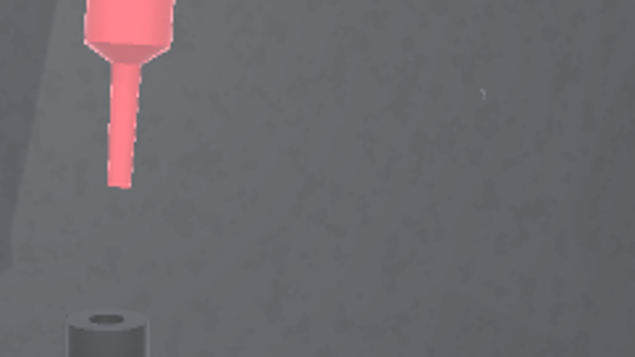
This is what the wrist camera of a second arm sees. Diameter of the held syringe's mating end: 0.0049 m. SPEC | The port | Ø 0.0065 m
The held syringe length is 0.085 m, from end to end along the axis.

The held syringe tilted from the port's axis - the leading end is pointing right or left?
Left
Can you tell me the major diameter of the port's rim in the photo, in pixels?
37 px
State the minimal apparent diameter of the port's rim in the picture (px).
10 px
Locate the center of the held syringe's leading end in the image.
(118, 185)
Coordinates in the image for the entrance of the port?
(106, 319)
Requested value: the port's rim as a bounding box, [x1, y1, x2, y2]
[88, 314, 125, 324]
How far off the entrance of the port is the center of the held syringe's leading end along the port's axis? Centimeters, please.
2.3 cm
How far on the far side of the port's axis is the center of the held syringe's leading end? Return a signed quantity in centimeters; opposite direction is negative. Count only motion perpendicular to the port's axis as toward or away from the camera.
0.0
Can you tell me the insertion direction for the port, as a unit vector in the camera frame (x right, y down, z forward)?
[0.00, 0.97, 0.24]
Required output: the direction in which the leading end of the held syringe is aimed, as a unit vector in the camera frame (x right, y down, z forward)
[-0.06, 0.98, 0.20]
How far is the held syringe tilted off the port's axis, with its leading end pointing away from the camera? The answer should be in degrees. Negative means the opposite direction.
-2
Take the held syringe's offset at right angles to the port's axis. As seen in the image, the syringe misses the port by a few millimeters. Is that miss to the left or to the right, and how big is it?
To the right, 2 mm
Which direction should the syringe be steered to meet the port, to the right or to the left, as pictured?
It should be steered to the left.
